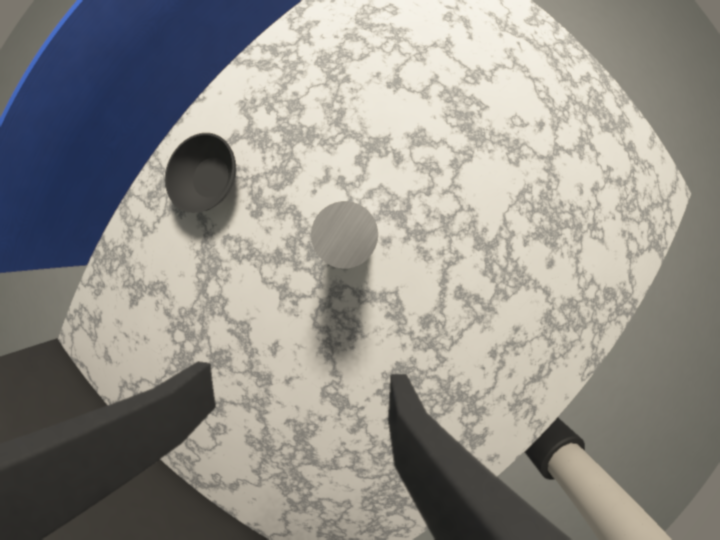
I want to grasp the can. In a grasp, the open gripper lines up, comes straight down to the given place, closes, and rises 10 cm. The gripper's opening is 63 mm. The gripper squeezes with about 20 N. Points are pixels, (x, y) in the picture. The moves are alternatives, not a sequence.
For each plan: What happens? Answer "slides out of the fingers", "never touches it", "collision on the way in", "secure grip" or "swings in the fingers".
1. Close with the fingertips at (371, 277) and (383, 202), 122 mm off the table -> slides out of the fingers
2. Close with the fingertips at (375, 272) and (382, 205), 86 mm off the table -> slides out of the fingers
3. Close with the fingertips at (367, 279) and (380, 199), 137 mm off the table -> never touches it
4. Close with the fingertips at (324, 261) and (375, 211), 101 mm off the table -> secure grip
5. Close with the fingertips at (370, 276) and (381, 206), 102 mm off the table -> slides out of the fingers
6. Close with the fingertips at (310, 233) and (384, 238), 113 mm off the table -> secure grip
